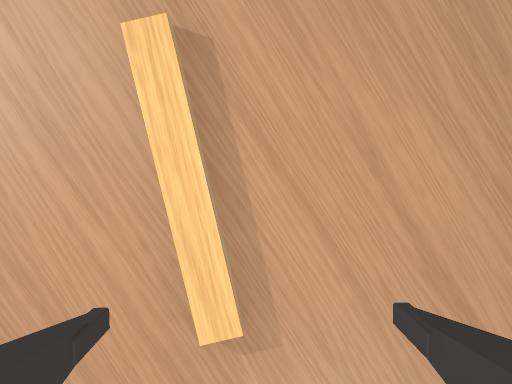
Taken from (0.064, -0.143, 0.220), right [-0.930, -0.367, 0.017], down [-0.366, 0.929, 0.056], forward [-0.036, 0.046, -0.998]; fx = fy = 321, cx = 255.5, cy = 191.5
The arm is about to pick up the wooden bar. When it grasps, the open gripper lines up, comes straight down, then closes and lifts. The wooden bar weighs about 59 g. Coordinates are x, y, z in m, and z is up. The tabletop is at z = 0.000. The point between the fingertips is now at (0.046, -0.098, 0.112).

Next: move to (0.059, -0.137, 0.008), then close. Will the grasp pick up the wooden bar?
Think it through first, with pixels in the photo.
Open fingertips: (181, 186) and (328, 184)
Their height above the table: 0.008 m
Way in: a finger hits the wooden bar at (171, 191).
Answer: No

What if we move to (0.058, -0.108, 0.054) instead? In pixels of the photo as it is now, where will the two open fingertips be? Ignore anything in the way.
(144, 242) and (331, 239)

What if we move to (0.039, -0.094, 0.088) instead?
(148, 307) and (379, 303)

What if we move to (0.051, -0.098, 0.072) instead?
(136, 275) and (344, 272)
